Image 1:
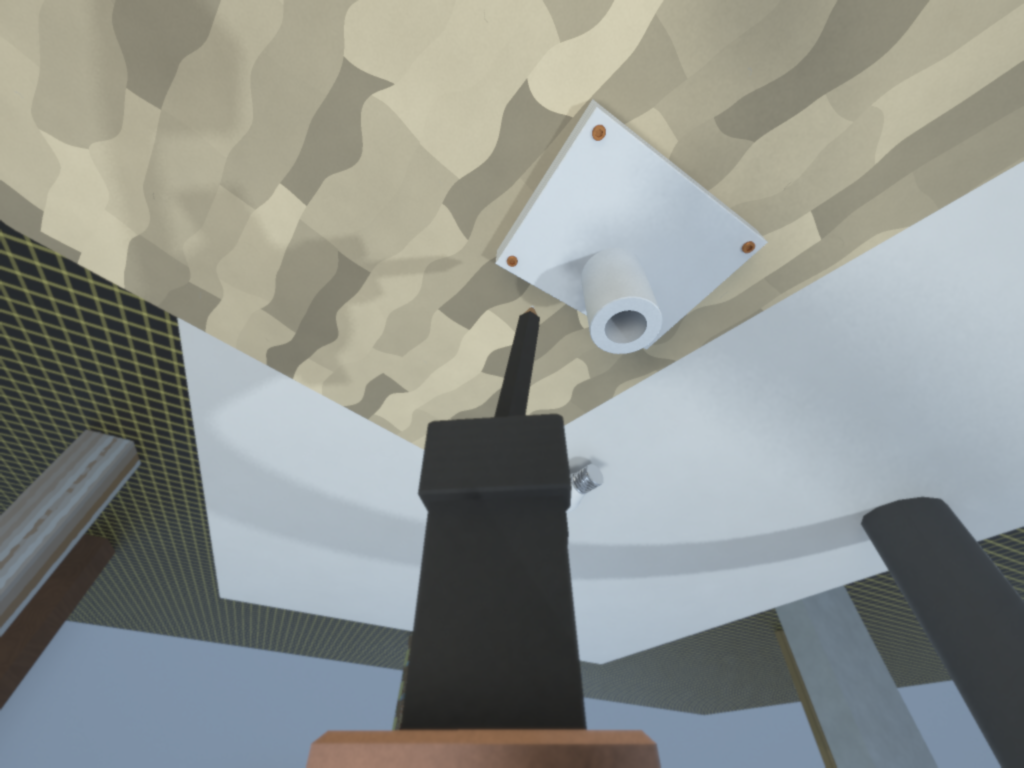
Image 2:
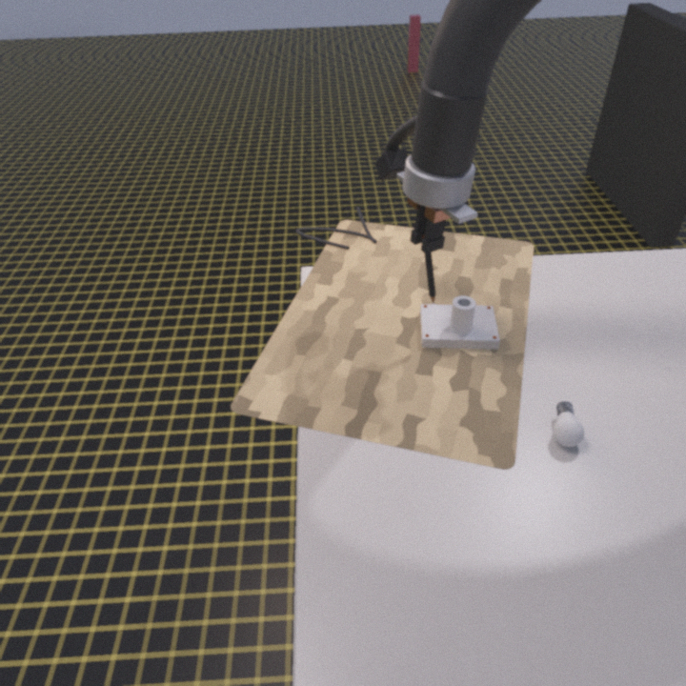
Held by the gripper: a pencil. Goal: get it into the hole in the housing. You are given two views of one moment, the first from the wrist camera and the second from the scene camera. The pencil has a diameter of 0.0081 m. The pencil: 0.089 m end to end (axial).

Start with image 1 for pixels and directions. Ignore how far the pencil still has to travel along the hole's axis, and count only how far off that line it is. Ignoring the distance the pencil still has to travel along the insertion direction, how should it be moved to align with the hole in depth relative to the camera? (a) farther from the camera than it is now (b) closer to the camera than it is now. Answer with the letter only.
a

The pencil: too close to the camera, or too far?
Too close

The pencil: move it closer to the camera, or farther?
Farther

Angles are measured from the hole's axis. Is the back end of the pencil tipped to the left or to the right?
left

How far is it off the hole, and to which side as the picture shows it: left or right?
32.7 mm to the left

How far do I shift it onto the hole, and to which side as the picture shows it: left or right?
32.7 mm to the right

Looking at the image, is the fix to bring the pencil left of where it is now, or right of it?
The fix is to bring it right.

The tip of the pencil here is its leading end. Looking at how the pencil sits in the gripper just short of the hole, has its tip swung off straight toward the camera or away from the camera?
Its tip has swung 10° away from the camera.

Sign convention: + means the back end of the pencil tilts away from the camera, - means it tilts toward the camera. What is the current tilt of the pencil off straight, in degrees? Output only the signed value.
-10
